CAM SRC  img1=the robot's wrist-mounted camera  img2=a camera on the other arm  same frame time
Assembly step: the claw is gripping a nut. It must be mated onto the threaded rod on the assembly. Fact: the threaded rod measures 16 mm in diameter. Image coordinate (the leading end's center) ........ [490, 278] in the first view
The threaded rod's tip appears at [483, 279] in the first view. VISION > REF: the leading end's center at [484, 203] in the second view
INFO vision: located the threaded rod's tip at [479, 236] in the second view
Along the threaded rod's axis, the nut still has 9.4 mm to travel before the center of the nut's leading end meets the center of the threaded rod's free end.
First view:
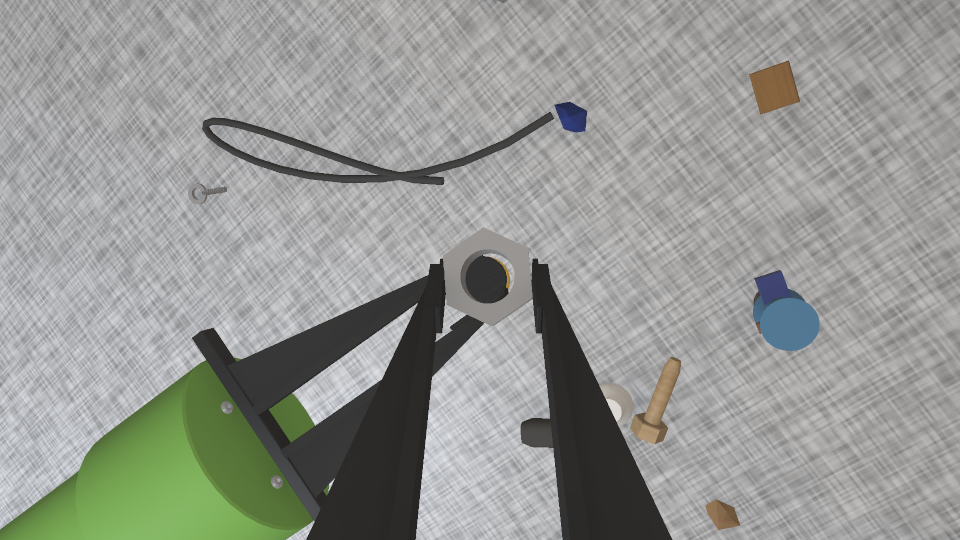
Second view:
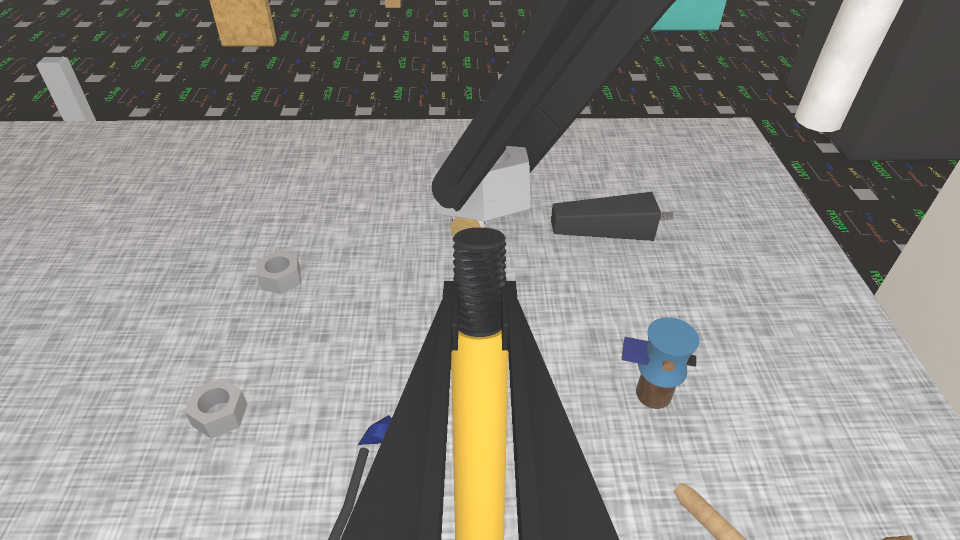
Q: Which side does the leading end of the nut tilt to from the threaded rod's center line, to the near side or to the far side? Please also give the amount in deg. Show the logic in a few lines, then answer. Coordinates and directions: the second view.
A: Leading end at [484, 203]
10 mm back along its center line: [482, 169]
If it were straight, that would be at [484, 169]
The difference has a component of 0.2 px to the near side
At about 0.98 px/mm, that's 0.2 / 0.98 = 0.2 mm
Its tail end leans asin(0.2 / 10) = 1° that way, so its leading end points to the far side
So: 1 deg to the far side
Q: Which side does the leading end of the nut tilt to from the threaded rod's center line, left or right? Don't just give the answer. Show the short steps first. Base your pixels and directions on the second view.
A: Leading end at [484, 203]
10 mm back along its center line: [482, 169]
If it were straight, that would be at [484, 169]
The difference has a component of 2.3 px left
At about 3.54 px/mm, that's 2.3 / 3.54 = 0.6 mm
Its tail end leans asin(0.6 / 10) = 3° that way, so its leading end points right
So: Right
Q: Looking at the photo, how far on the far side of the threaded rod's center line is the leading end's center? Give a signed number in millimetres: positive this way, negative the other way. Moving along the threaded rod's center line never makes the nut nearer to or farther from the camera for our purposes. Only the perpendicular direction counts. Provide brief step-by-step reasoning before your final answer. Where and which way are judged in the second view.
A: Leading end at [484, 203], threaded rod at [479, 236]
Gap along the axis ≈ 9.4 mm
Pushed straight on, it lands at [484, 233]
Its miss has a component of 2.8 px to the far side
Scale that way ≈ 1.26 px/mm
Offset = 2.8 / 1.26 = 2.2 mm
So: 2.2
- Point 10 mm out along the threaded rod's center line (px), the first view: [482, 279]
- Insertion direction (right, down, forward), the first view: [0.04, 0.03, 1.00]
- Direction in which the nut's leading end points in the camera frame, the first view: [0.09, 0.07, 0.99]
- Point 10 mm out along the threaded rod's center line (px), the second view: [479, 203]
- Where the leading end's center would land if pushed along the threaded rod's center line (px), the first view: [491, 279]
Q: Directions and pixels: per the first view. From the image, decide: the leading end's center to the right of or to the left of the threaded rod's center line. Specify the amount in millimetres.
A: 2.6 mm right
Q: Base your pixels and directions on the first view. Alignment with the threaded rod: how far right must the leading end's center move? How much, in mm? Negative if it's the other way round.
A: -2.6
